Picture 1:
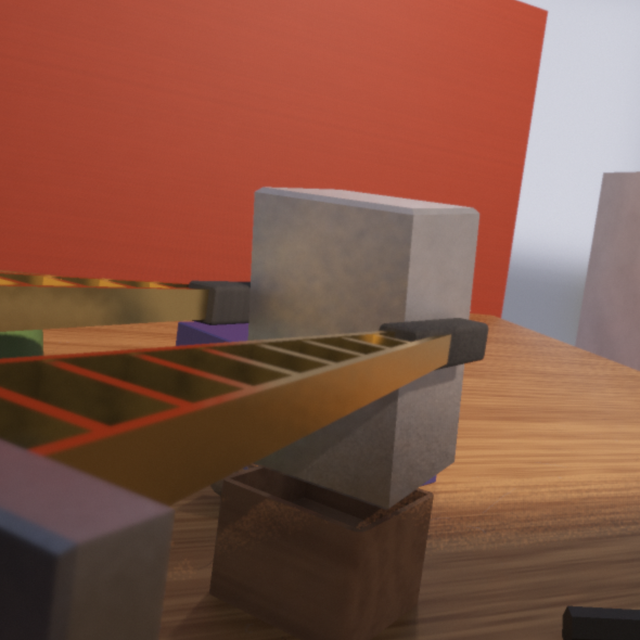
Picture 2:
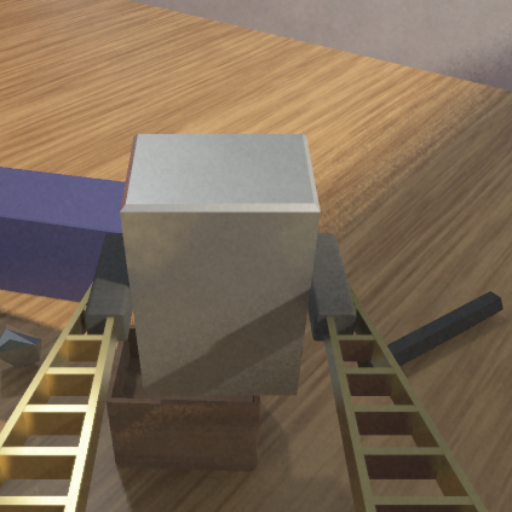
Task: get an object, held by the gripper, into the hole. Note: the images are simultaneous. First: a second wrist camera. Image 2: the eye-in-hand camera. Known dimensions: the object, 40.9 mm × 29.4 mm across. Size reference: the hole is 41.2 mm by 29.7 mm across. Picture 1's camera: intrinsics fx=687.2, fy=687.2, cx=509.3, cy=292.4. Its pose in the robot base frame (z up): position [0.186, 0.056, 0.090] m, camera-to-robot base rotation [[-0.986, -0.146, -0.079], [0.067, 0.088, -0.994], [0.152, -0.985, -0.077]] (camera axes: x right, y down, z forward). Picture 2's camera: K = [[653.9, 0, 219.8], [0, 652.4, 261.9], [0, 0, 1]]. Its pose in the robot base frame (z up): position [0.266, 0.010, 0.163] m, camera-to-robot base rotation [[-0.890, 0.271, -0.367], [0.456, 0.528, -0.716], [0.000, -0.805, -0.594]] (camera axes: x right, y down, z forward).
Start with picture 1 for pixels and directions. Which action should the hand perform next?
Tilt the object's tail end 3.5° right and 4.9° farther from the camera, pivoting on its tip. Twist it 2.3° clockwise, as seen from its tail end. Move the object 4 mm left and 12 mm farther from the camera. Then slide it straight in.
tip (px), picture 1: x=351, y=464
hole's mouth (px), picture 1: x=331, y=486
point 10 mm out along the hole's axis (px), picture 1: x=336, y=449
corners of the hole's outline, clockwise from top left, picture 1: x=229, y=478, x=310, y=453, x=428, y=494, x=359, y=529
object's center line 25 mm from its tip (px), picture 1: x=359, y=366
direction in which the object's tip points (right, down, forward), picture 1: [-0.11, 0.98, 0.17]
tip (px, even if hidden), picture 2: x=220, y=355
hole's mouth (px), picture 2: x=186, y=362
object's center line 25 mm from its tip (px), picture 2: x=220, y=294
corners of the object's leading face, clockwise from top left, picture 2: x=156, y=321, x=284, y=320, x=291, y=394, x=149, y=394
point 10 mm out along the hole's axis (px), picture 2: x=185, y=338
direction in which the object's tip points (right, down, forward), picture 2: [0.00, 0.74, 0.67]
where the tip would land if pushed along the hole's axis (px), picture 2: x=220, y=381
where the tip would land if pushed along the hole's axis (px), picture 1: x=345, y=506
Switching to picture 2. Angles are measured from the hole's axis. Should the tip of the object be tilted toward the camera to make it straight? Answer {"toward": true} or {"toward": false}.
{"toward": true}
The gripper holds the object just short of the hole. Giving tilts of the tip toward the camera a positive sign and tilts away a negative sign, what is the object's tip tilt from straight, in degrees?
-6.0°
